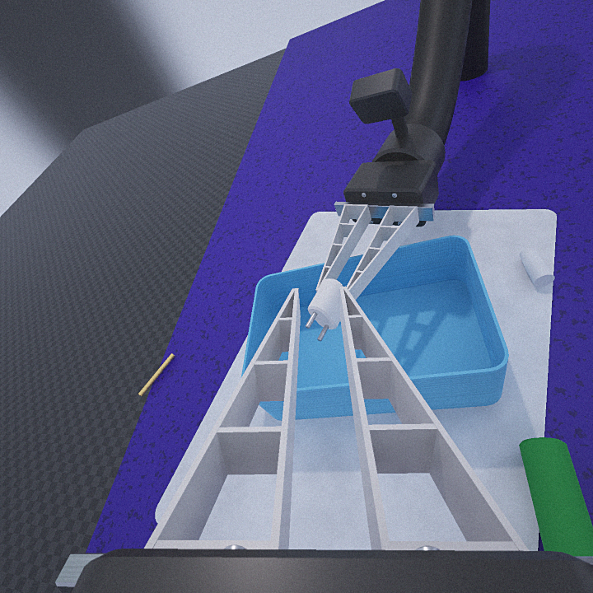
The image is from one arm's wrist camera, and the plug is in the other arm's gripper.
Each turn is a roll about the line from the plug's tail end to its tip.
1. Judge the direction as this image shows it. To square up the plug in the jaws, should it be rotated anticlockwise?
no
